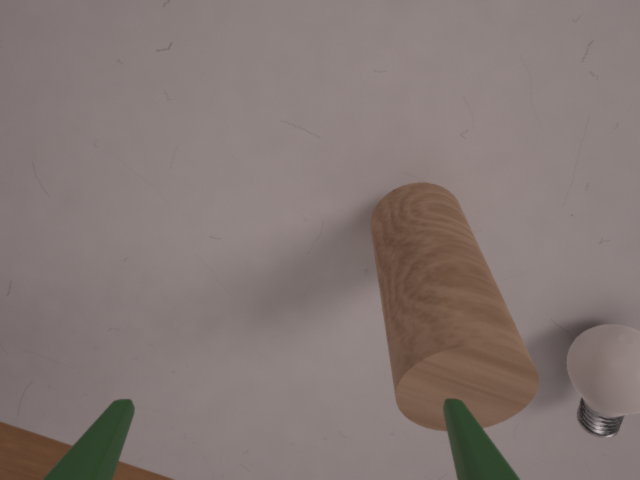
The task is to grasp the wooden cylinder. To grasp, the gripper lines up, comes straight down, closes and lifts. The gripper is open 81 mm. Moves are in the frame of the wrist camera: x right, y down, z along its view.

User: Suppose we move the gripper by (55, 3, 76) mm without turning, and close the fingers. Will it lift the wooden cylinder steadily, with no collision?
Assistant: Yes

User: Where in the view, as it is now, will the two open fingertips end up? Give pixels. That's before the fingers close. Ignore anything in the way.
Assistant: (334, 345) and (523, 345)

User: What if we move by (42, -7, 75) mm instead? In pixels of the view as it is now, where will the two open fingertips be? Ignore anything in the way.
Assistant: (303, 323) and (493, 323)

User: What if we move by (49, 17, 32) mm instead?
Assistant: (321, 419) and (565, 419)

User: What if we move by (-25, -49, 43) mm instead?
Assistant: (114, 223) and (341, 222)
